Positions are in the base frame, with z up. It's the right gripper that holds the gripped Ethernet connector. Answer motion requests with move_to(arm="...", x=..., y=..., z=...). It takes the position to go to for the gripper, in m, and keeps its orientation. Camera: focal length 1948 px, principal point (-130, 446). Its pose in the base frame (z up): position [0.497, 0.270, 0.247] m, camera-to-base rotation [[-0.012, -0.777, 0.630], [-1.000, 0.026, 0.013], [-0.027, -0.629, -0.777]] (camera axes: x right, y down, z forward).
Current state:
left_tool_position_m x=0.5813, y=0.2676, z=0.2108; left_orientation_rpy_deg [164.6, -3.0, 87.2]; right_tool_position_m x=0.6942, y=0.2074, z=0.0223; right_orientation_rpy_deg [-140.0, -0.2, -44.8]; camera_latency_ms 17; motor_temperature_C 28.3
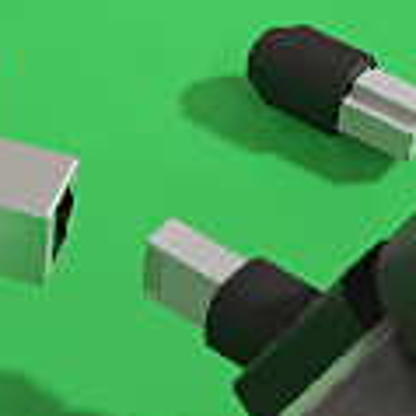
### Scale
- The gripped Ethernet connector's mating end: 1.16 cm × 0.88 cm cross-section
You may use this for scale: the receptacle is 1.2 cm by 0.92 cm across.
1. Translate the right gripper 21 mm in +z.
move_to(arm="right", x=0.6942, y=0.2074, z=0.0433)
